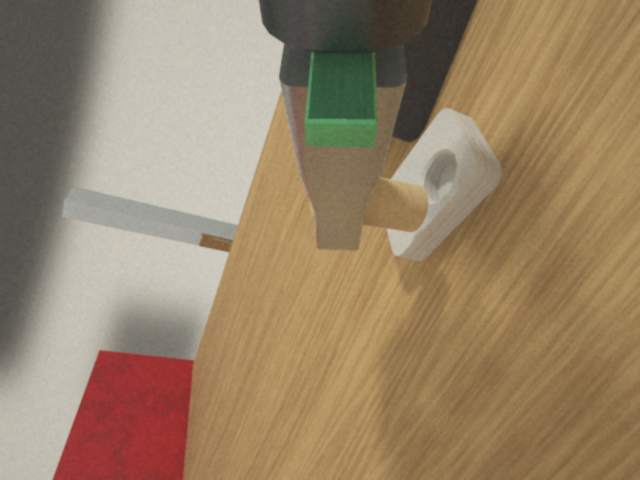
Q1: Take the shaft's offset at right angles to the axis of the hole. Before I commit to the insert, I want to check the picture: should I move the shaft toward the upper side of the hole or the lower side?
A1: Move it toward the upper side in the picture.
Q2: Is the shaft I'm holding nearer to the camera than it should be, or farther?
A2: It's nearer than it should be.
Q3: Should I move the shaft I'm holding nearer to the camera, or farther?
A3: I should move it farther.
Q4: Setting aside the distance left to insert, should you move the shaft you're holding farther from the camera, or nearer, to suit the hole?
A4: Farther
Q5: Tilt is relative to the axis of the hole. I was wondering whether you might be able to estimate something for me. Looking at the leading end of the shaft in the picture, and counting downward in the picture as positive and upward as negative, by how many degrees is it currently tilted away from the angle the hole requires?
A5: -5°
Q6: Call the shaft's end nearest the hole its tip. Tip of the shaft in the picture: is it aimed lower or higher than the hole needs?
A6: higher
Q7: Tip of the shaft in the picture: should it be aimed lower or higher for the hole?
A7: lower
